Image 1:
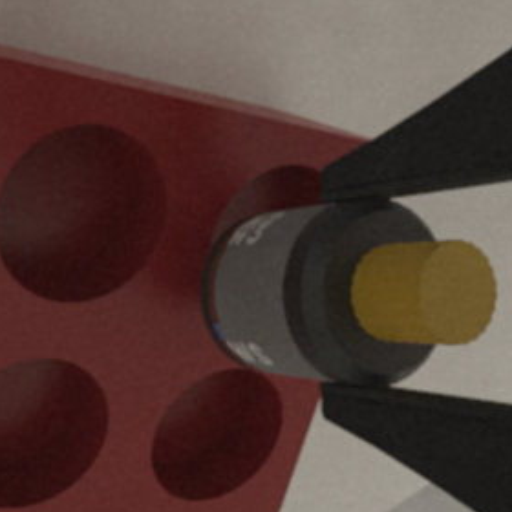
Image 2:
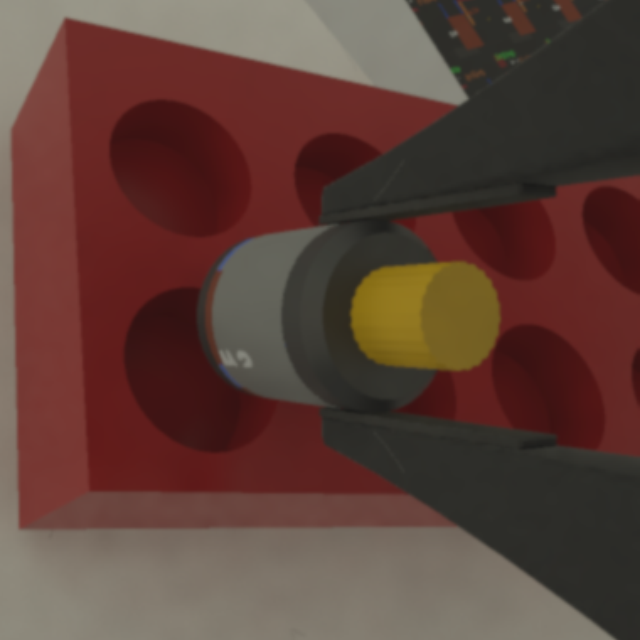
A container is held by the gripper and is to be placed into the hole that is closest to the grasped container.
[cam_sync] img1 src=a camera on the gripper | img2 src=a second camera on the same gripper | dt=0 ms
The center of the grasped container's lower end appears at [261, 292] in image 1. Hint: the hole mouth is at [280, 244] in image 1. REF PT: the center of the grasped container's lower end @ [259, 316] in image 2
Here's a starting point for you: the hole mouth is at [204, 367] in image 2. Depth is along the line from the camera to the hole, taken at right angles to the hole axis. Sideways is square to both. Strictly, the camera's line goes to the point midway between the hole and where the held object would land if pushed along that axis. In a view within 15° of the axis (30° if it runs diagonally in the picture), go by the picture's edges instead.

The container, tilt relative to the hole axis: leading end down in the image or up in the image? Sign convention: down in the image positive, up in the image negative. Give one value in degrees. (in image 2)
-19
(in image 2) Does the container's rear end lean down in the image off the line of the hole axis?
Yes
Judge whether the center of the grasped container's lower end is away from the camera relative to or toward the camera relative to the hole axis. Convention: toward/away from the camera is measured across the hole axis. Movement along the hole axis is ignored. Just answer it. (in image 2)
Away
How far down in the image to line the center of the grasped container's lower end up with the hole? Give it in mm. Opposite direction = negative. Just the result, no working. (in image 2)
1.7
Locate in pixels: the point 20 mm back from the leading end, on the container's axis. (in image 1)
[339, 292]
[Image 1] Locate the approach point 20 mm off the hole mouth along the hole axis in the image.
[352, 284]
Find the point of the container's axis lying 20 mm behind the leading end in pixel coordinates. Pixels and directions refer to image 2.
[339, 316]
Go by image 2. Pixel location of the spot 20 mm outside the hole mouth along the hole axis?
[267, 324]
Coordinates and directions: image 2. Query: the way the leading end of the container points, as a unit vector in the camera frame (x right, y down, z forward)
[-0.41, 0.00, 0.91]
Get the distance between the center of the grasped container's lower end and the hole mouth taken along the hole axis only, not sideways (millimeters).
7.7
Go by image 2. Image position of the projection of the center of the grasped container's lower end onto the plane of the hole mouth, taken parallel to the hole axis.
[236, 332]
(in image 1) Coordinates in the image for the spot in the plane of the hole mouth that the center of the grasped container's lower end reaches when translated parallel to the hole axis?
[236, 276]
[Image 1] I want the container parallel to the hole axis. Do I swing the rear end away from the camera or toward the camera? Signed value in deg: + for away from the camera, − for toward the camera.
10
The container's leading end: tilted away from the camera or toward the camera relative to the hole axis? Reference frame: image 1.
Away
